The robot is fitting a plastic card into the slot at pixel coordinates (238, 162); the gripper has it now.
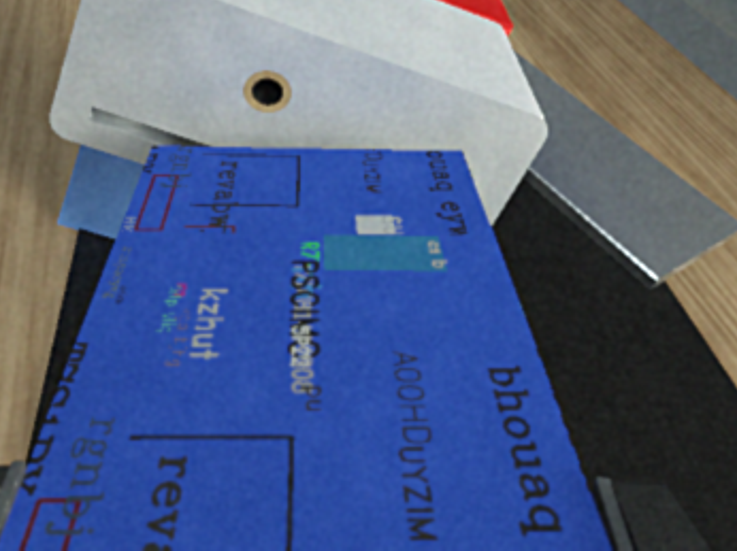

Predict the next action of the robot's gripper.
Tilt the plastic card's tail end 5° away from the viewer, pivoting on its leading end. Twist it 20° clockwise, as seen from its tail end. Shift the plastic card 12.2 mm to the left and 8.9 mm away from the viewer. Then push it straight in.
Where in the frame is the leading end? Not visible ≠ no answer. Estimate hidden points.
x=308, y=149
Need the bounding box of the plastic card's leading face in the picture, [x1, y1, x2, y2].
[160, 145, 454, 154]
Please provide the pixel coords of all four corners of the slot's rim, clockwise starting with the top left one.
x=92, y=106, x=380, y=201, x=374, y=213, x=87, y=120
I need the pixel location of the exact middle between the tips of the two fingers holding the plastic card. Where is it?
x=311, y=496
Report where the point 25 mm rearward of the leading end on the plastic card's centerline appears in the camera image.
x=308, y=236
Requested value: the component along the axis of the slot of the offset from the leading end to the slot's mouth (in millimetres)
6.2 mm
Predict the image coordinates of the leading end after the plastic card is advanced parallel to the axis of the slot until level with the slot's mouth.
x=310, y=130
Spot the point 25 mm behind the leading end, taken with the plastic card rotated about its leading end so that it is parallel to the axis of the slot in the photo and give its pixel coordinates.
x=302, y=247
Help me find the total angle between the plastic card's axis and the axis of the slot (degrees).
5°
